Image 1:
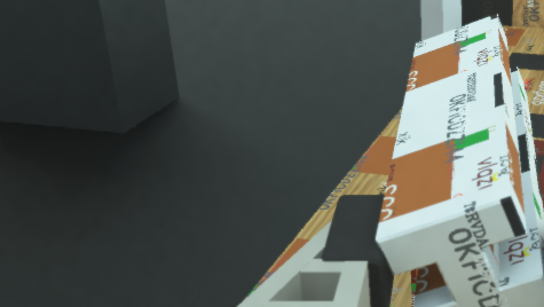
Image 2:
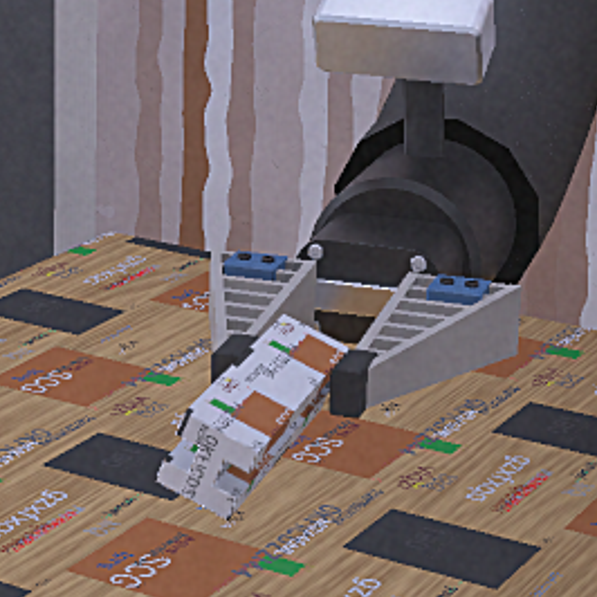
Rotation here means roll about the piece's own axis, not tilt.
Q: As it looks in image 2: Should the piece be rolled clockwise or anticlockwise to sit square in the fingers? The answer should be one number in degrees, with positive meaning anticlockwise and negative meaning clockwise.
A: +21
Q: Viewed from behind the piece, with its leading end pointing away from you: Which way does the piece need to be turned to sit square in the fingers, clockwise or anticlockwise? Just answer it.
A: clockwise
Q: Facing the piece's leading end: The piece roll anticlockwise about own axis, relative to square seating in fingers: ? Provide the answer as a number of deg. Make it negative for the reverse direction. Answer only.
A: -21
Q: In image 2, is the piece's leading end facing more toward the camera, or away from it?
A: toward
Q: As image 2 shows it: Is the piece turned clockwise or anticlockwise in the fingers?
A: clockwise
